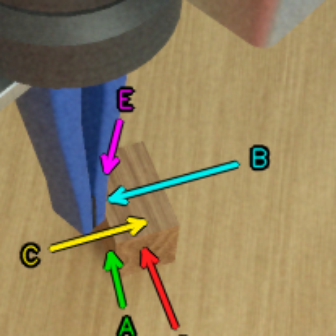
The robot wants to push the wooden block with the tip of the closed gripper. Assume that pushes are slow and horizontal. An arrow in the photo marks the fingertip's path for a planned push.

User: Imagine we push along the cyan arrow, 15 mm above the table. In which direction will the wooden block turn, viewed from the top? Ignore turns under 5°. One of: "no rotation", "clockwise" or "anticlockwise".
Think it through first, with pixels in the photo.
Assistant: The push goes from [236, 164] to [111, 199].
In the photo, it goes mostly left.
The center of mass is at [129, 210].
The push's line passes above the center of mass.
Pushing left, above the center of mass, turns it counterclockwise.
Answer: anticlockwise
